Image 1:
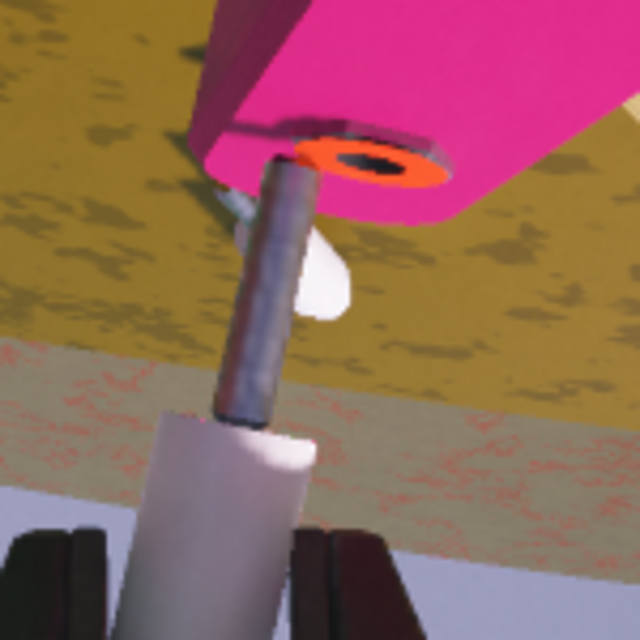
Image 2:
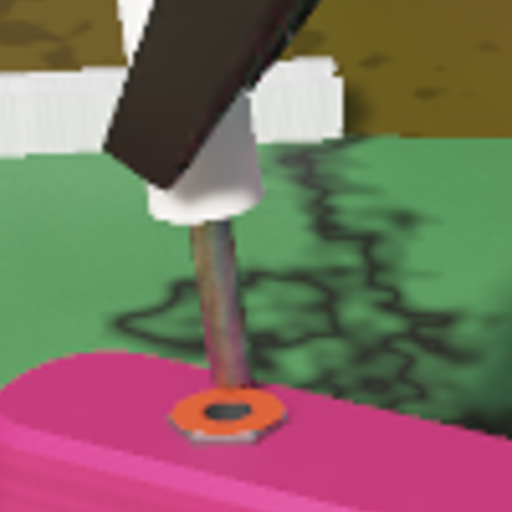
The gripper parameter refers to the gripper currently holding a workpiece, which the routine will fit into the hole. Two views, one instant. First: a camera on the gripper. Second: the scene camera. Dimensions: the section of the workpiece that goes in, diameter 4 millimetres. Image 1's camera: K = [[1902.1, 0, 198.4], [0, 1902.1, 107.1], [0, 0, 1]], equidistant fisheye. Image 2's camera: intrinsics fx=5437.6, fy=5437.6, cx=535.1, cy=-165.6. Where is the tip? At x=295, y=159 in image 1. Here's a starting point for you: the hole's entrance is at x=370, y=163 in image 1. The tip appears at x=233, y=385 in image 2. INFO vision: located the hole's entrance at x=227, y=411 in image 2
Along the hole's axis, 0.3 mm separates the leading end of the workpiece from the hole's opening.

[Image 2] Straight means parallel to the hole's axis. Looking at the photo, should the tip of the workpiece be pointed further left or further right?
It should be pointed further left.

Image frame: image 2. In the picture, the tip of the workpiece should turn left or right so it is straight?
left

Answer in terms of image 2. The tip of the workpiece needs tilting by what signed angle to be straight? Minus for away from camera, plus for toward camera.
-3°

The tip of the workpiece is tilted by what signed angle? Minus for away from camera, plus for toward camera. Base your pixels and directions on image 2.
+3°

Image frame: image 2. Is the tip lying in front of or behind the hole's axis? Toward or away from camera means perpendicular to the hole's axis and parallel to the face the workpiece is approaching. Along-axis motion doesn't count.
Behind

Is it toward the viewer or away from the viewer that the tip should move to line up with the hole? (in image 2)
Toward

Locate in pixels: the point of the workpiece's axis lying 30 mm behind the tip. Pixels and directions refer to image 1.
x=199, y=605

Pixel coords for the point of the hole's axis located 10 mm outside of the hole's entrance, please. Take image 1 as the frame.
x=341, y=312

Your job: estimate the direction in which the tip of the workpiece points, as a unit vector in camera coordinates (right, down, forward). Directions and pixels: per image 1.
[0.21, -0.96, 0.15]

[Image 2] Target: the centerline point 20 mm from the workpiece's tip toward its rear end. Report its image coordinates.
x=203, y=181

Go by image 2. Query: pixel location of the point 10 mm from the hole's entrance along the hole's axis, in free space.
x=222, y=310

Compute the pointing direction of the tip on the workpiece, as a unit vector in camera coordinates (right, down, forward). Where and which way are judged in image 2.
[0.12, 0.96, 0.26]

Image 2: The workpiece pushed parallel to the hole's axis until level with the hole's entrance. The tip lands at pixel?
x=233, y=388

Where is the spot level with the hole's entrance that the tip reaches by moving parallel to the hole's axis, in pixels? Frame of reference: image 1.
x=296, y=155

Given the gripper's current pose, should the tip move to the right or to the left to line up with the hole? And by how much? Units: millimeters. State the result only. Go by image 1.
Right, 5 mm

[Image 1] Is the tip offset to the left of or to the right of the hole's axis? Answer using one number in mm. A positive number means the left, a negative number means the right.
5

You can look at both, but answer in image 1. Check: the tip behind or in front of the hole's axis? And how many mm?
Behind, 2 mm

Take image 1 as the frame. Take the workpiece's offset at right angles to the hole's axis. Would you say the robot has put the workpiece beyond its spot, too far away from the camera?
Yes
